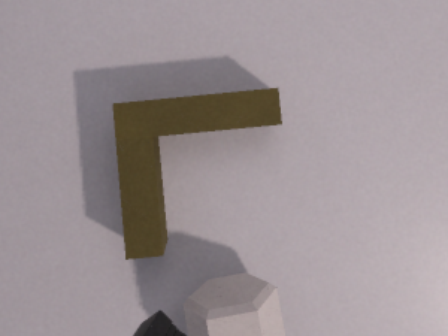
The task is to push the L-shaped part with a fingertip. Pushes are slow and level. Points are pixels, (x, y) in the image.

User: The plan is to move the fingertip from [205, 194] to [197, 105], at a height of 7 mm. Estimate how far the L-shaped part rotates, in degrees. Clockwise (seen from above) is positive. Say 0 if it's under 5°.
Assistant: -16
